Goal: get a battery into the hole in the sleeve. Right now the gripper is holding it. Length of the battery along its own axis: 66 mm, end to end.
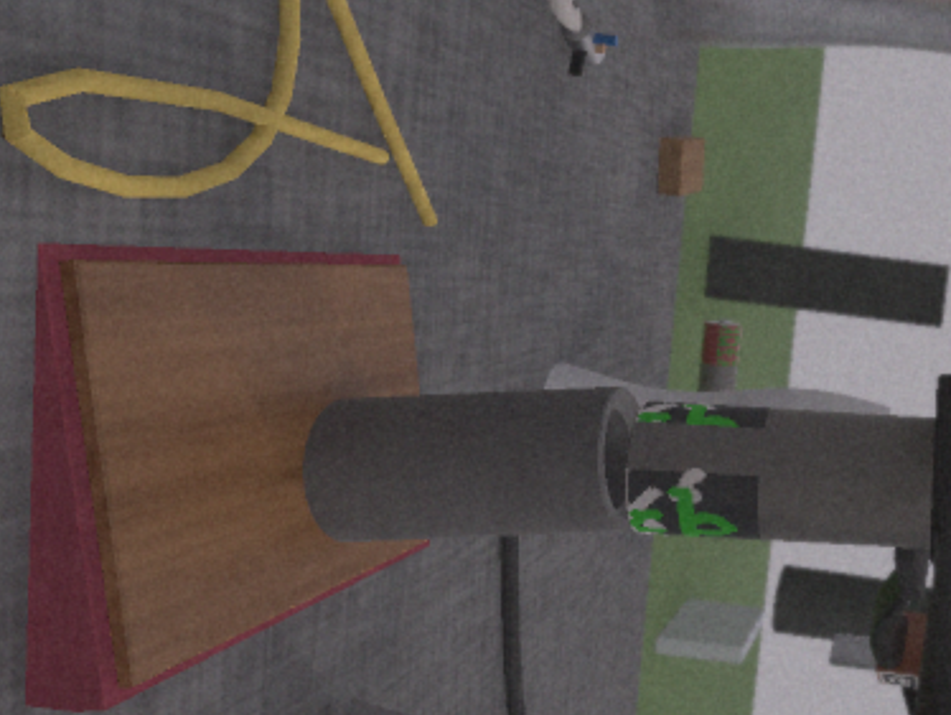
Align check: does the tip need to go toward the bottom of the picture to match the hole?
No

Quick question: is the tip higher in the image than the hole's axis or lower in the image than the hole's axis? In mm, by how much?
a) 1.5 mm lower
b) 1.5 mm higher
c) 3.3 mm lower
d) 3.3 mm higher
a

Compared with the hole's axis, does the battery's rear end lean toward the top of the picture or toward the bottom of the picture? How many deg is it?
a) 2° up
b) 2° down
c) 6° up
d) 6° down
d

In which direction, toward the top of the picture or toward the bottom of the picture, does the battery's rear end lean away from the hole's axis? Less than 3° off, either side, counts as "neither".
Down

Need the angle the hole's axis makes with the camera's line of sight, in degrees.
71

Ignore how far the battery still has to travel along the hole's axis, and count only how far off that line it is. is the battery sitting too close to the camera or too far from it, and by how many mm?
too close to the camera, 57.1 mm

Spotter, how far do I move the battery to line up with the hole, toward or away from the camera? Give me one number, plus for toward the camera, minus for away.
-57.1 mm

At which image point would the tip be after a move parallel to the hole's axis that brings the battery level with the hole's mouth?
(487, 473)

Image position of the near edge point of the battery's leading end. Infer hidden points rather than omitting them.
(623, 468)

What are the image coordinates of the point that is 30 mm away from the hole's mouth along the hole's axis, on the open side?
(779, 451)

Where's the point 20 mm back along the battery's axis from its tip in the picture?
(787, 474)

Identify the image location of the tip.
(641, 466)

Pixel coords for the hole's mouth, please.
(625, 458)
